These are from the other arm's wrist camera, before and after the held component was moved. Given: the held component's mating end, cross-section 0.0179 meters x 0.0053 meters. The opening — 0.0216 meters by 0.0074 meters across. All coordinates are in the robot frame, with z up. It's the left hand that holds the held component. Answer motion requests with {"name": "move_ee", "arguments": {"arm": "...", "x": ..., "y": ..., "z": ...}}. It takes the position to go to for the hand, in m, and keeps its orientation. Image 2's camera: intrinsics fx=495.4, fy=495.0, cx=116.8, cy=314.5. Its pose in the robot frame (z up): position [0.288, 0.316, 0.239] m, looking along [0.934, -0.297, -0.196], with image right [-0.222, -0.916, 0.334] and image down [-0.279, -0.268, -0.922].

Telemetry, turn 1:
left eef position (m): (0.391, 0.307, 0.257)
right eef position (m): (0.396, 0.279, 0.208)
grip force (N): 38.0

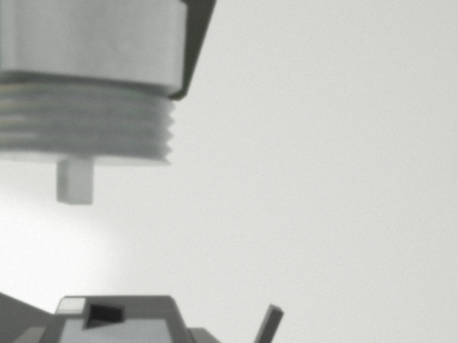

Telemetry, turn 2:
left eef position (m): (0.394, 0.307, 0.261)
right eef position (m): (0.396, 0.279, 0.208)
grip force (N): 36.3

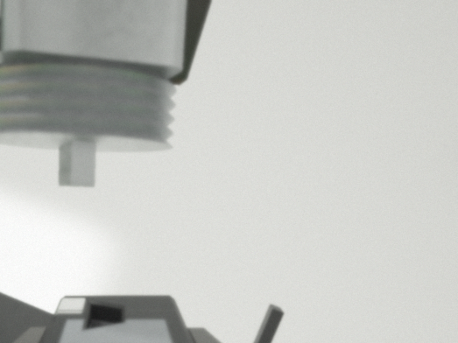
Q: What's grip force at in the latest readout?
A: 36.3 N
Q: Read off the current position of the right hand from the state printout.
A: (0.396, 0.279, 0.208)
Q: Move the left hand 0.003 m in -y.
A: {"name": "move_ee", "arguments": {"arm": "left", "x": 0.394, "y": 0.304, "z": 0.261}}
